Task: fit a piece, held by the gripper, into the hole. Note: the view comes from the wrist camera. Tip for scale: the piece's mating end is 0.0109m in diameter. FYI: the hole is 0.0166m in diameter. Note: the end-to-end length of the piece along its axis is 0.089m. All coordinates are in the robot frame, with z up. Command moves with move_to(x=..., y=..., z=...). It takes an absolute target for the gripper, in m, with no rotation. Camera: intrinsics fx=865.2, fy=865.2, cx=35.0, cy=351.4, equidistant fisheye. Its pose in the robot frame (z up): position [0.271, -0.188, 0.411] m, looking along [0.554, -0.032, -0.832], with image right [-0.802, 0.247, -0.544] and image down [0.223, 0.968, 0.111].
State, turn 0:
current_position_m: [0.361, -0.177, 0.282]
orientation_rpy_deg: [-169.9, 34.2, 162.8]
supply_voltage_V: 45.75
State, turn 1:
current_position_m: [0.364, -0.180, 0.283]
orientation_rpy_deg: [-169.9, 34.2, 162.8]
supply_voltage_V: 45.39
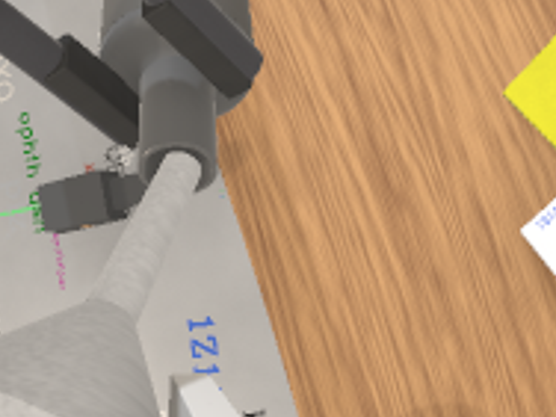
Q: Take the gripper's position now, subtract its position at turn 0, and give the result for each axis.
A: [0.003, -0.003, 0.001]
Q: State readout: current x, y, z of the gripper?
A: [0.364, -0.180, 0.283]
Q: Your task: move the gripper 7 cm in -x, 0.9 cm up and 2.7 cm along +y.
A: move_to(x=0.294, y=-0.153, z=0.292)
